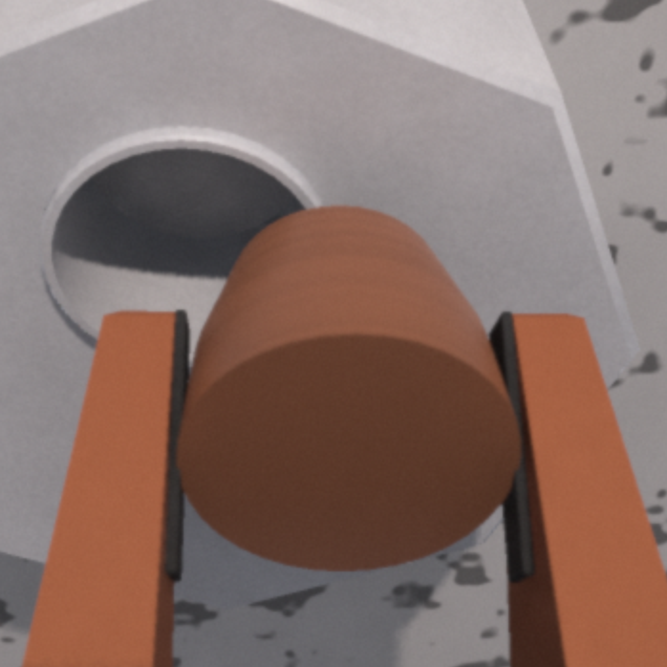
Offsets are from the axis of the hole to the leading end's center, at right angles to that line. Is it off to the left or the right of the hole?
right
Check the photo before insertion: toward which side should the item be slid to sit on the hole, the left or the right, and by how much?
The left, 16 mm
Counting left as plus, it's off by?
-16 mm
